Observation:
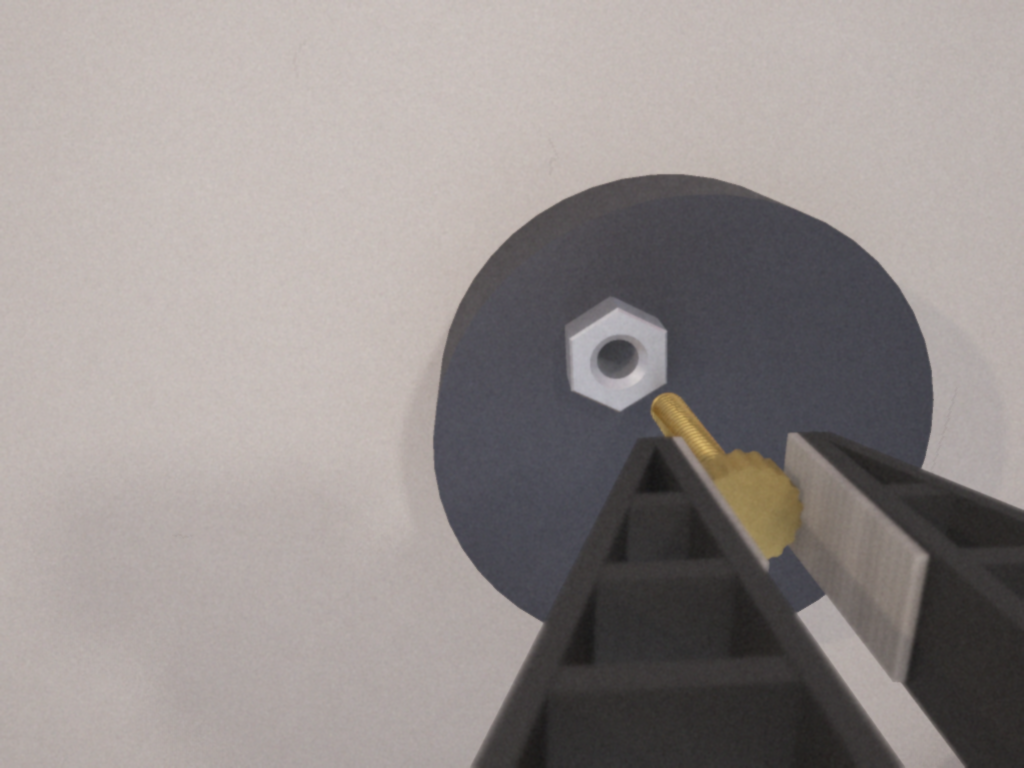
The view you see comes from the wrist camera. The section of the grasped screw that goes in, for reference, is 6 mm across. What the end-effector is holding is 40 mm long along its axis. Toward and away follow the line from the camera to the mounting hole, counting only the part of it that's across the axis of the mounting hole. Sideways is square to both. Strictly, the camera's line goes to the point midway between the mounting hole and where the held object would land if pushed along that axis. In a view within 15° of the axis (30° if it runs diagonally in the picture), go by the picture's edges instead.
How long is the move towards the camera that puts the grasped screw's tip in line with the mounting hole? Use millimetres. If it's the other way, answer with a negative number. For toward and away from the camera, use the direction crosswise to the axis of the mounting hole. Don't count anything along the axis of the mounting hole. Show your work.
Tip at (667, 407), mounting hole at (619, 362)
Gap along the axis ≈ 0.3 mm
Pushed straight in, it lands at (666, 407)
Its miss has a component of 61.6 px away from the camera
Scale that way ≈ 5.26 px/mm
Offset = 61.6 / 5.26 = 11.7 mm
Final answer: 11.7
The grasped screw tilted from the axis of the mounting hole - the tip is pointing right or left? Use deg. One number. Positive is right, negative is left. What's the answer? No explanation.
-3
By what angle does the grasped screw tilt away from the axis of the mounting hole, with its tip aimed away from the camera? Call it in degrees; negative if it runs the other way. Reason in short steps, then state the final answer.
Tip at (667, 407)
30 mm back along its center line: (721, 482)
If it were straight, that would be at (715, 493)
The difference has a component of 7.1 px towards the camera
At about 6.16 px/mm, that's 7.1 / 6.16 = 1.2 mm
Its tail end leans asin(1.2 / 30) = 2° that way, so its tip points away from the camera
Final answer: 2
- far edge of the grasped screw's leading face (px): (674, 421)
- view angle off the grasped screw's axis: 25°
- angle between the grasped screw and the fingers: 0°
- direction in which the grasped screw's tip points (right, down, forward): [-0.06, -0.32, 0.95]
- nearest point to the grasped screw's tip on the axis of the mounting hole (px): (619, 362)
